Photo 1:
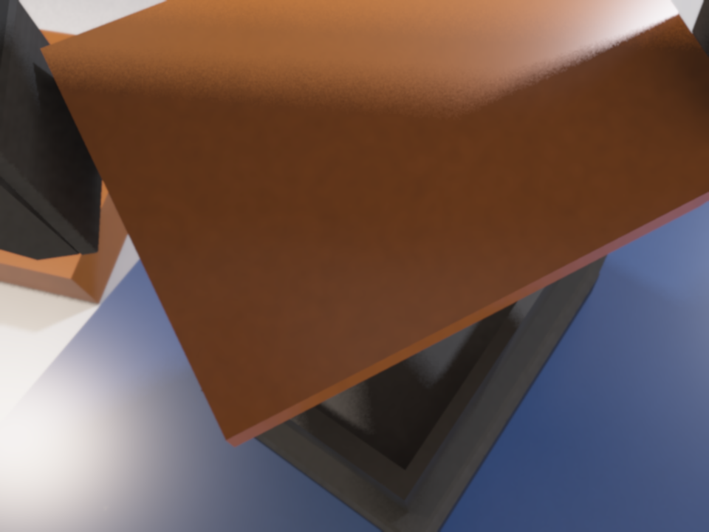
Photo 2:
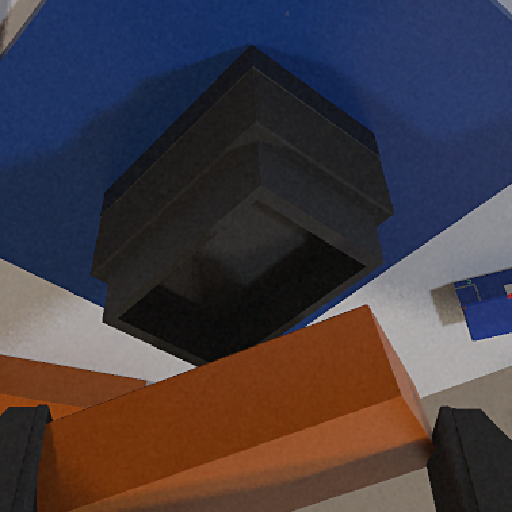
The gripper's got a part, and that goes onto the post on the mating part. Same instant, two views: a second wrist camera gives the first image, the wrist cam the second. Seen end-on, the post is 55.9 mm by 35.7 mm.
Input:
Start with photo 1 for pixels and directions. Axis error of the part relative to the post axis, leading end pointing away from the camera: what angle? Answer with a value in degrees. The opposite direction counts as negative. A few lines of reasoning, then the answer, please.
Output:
Leading end at (396, 164)
10 mm back along its center line: (409, 128)
If it were straight, that would be at (390, 116)
The difference has a component of 12.6 px toward the camera
At about 7.78 px/mm, that's 12.6 / 7.78 = 1.6 mm
Its tail end leans asin(1.6 / 10) = 9° that way, so its leading end points away from the camera
Answer: +9
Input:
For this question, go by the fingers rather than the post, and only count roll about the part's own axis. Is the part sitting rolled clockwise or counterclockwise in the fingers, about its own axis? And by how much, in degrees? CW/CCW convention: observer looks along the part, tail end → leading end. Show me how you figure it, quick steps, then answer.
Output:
Across its leading end, its midline runs from (316, 22) to (482, 318)
Square in the fingers, that would run from (375, 9) to (419, 337)
So it's rolled about 21° counterclockwise
Answer: Counterclockwise, 21 deg
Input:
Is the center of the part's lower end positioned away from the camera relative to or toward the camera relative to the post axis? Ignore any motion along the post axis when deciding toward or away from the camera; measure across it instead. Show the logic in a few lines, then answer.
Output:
Photo 1: leading end at (396, 164), post at (409, 273)
Photo 2: leading end at (239, 403), post at (237, 293)
Let g be the gap along the axis, d the offset away from photo 1's camera, and s the offset to the right in photo 1
s ≈ -0.2 mm
In photo 1 it looks 13.2 mm out along the axis: 0.39 g + 0.92 d = 13.2
In photo 2 it looks 20.5 mm out along the axis: 0.78 g - 0.63 d + 0.02 s = 20.5
Solving: g = 28.2 mm, d = 2.4 mm
Answer: Away
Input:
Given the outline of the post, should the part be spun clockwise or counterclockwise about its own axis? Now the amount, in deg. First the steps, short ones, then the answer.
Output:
Across its leading end, its midline runs from (316, 22) to (482, 318)
Matched to the post, that would run from (255, 65) to (542, 266)
So it's rolled about 27° clockwise
Answer: Counterclockwise, 27 deg
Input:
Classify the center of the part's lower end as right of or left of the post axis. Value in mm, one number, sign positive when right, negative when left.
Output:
-0.2
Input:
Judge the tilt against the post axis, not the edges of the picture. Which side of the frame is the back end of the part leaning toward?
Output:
Right
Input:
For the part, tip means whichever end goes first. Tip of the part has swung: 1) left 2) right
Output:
1
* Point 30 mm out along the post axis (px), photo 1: (399, 172)
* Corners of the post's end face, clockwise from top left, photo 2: (101, 322), (260, 185), (384, 262), (220, 377)
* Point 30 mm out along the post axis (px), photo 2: (240, 418)
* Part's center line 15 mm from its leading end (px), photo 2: (256, 486)
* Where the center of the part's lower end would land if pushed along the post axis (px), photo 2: (236, 286)
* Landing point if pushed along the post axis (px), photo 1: (406, 260)
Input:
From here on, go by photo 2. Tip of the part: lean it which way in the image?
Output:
Right
